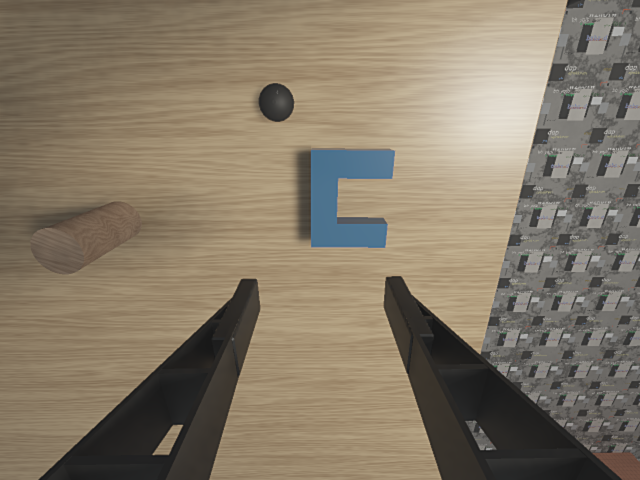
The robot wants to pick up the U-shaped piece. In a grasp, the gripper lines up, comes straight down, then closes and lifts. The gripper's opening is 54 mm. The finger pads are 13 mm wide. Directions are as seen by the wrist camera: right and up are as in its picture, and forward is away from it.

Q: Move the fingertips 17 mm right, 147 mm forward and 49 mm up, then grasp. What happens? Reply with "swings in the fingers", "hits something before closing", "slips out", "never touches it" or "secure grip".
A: never touches it

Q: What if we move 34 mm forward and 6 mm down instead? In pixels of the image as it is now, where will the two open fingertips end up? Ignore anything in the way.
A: (272, 294) and (370, 293)

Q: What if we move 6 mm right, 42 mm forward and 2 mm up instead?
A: (284, 277) and (378, 275)

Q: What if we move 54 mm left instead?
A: (134, 294) and (259, 292)

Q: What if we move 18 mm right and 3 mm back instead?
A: (301, 294) and (428, 292)

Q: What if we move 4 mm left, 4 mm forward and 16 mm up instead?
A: (251, 257) and (372, 255)

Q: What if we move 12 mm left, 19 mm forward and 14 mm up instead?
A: (243, 258) and (351, 256)

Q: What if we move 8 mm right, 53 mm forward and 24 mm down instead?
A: (289, 318) and (378, 316)

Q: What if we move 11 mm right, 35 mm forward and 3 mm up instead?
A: (292, 277) and (390, 276)
